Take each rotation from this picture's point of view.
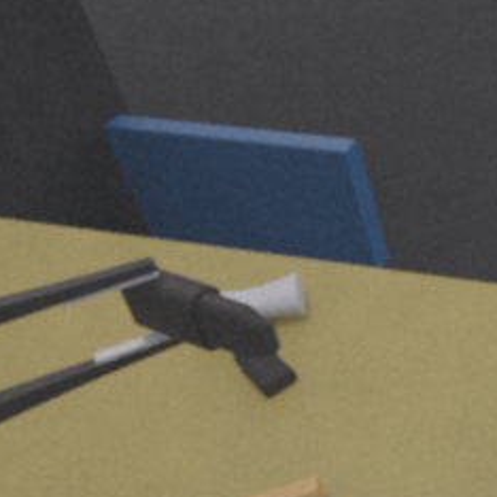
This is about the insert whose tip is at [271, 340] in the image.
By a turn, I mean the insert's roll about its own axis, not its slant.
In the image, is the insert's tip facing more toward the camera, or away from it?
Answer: toward
